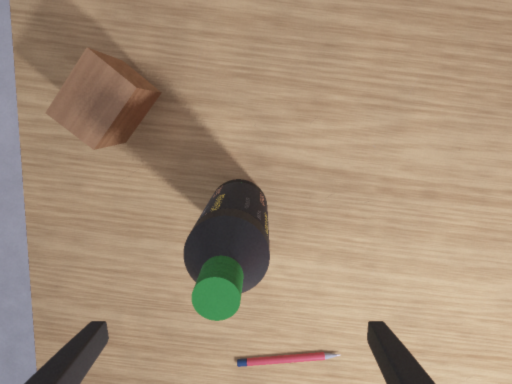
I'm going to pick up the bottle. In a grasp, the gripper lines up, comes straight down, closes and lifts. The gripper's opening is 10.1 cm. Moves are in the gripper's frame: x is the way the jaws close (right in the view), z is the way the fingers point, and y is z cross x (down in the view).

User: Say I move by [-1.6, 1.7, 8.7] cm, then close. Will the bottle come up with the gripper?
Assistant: Yes.

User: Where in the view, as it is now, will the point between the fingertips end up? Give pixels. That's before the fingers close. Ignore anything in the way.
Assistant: [223, 264]

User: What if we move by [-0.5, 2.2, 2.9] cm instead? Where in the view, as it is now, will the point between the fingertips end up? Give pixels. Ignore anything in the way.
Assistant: [233, 329]

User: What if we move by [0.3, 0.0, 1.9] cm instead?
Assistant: [247, 301]
